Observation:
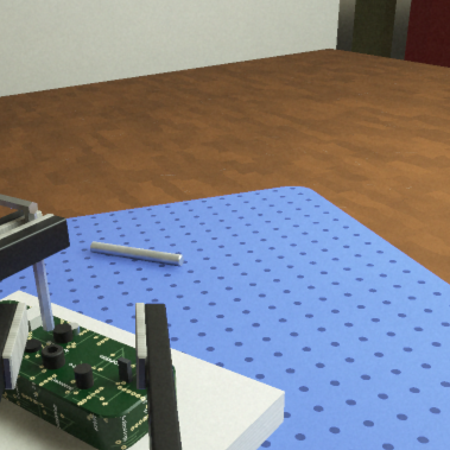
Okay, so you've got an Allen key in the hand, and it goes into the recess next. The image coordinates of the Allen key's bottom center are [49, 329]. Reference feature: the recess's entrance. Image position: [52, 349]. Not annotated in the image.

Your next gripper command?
It's lined up and straight, so guide it straight in.

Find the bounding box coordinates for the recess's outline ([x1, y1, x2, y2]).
[45, 346, 58, 353]

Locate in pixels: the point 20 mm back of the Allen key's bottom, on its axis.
[40, 279]

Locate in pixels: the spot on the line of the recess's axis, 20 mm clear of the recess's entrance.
[44, 301]

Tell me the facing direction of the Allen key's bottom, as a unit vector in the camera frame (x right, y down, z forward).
[0.08, 0.87, 0.49]

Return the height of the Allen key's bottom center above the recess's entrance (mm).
8.8

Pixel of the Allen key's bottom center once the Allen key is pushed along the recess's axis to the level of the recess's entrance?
[52, 349]
